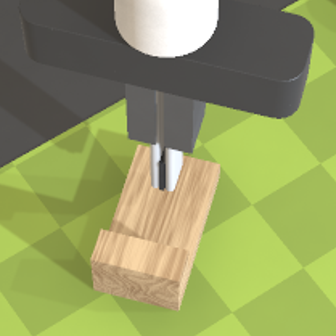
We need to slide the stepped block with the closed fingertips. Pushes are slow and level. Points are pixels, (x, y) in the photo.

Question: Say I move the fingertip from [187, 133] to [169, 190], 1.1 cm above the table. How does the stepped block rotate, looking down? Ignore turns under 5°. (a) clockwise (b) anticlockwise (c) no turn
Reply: c
